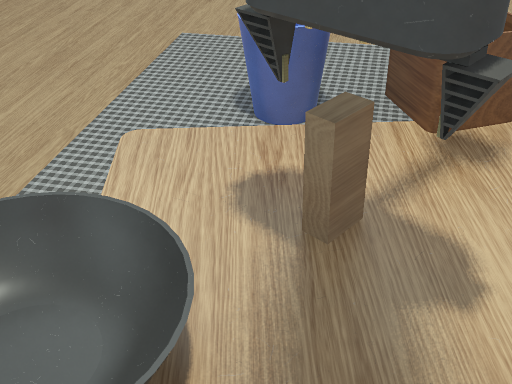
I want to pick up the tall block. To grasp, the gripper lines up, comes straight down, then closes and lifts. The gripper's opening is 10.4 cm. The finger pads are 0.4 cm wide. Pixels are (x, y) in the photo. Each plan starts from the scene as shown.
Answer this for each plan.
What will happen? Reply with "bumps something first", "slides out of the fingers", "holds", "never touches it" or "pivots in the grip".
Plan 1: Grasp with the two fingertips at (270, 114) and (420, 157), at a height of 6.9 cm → holds
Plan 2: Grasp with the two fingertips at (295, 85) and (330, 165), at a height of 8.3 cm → slides out of the fingers
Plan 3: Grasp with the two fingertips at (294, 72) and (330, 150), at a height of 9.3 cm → never touches it
